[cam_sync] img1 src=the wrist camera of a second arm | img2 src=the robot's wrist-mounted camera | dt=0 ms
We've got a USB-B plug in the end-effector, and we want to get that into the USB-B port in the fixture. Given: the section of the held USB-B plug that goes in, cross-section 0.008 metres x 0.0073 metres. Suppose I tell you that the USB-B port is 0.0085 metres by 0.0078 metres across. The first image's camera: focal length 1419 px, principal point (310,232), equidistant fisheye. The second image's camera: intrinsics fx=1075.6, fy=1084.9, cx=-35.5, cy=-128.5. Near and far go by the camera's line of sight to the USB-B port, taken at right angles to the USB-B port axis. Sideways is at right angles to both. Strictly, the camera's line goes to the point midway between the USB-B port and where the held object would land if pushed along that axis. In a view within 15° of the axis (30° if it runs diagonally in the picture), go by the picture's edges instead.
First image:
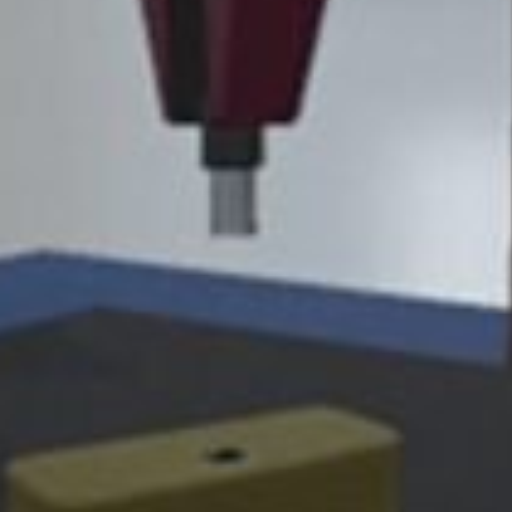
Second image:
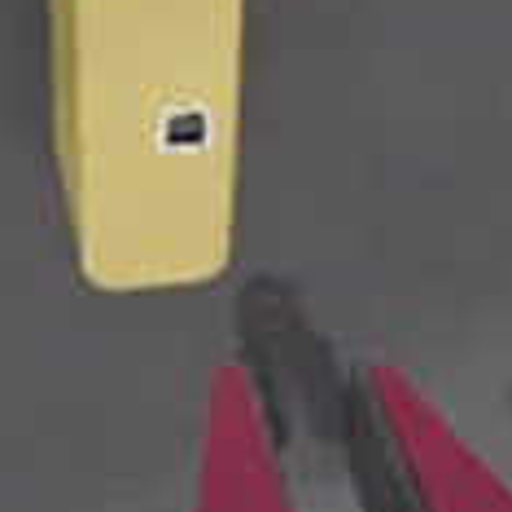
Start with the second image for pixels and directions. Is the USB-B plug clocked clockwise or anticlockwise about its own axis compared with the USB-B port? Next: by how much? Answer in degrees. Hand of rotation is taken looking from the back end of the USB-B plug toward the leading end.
Unclear from this view: somewhere between 27 degrees clockwise and 3 degrees anticlockwise. I'd look again from closer, or from another side.
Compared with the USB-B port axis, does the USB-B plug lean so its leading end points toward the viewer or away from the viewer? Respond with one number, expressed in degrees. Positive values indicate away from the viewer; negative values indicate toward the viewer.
6
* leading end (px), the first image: (234,236)
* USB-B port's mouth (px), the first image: (225,456)
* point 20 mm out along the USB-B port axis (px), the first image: (224,350)
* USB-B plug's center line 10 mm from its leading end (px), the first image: (233,180)
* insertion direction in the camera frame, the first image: [0.00, 0.99, 0.15]
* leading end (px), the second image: (266,293)
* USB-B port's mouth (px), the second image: (185,128)
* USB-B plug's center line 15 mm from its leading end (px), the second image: (288,372)
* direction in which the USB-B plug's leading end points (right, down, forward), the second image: [0.06, -0.36, 0.93]
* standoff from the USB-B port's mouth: 0.041 m
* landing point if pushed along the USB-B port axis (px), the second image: (195,122)
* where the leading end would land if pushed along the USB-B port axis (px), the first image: (236,457)
